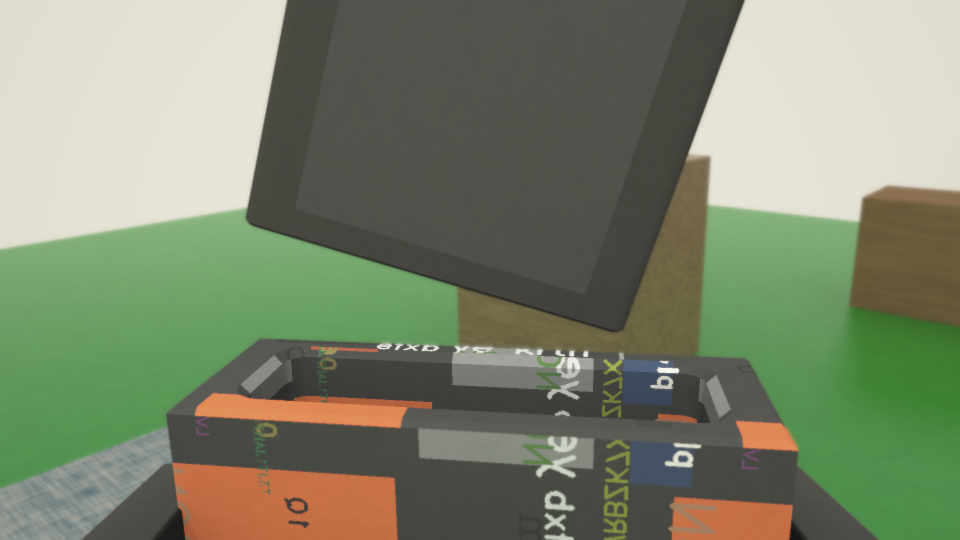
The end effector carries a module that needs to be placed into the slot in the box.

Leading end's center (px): (438, 266)
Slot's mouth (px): (479, 379)
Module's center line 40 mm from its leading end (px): (505, 27)
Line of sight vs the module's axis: 72.4°
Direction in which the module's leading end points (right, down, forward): [-0.27, 0.92, 0.29]
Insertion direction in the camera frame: [0.01, 0.97, 0.25]
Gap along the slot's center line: 11.5 mm
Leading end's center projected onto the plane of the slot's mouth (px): (440, 331)
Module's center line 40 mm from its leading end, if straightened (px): (432, 18)

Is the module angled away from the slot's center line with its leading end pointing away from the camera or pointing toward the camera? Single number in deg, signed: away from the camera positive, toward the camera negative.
3.6

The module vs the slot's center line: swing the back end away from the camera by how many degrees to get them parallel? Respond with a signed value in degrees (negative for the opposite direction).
3.6

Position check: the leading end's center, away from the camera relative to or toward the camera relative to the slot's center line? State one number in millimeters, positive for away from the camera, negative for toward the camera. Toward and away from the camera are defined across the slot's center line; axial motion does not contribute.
21.7

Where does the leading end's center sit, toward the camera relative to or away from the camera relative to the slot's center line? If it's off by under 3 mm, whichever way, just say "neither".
Away

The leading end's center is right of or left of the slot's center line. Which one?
Left

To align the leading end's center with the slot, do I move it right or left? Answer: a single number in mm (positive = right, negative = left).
6.0

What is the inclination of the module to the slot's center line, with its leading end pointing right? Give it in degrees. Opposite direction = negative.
-16.4

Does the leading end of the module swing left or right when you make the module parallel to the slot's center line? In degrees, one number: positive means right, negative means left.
16.4

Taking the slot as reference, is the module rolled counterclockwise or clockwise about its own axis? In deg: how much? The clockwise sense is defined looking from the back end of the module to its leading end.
Counterclockwise, 4.2°
